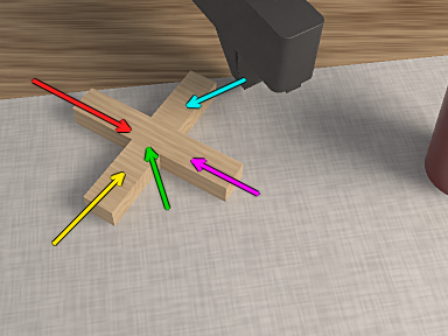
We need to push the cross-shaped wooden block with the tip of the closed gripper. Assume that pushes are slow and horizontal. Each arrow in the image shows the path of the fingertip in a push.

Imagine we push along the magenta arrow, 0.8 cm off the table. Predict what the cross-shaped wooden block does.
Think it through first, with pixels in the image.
The push goes from [257, 193] to [193, 160].
In the image, it goes mostly left.
The center of mass is at [155, 142].
The push's line passes through the center of mass.
Pushing left, through the center of mass, slides it with almost no turn.
Answer: It slides along with almost no turn.
